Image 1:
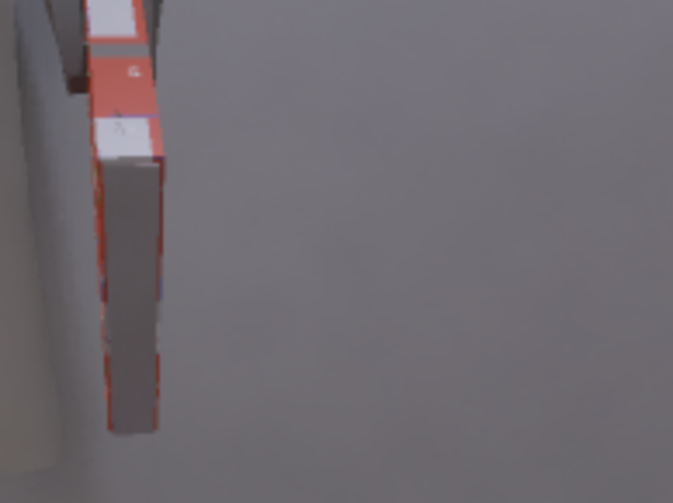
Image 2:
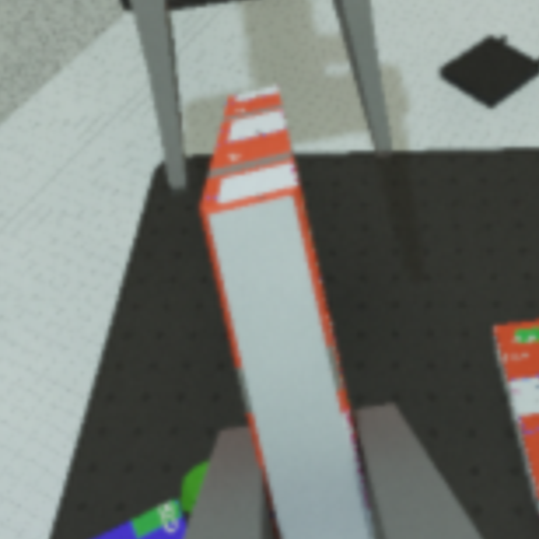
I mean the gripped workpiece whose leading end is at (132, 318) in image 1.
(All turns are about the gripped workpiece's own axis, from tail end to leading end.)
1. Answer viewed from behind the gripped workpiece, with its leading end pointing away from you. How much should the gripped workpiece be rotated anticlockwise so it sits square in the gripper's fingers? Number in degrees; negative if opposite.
-6
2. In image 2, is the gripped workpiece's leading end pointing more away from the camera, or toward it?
away
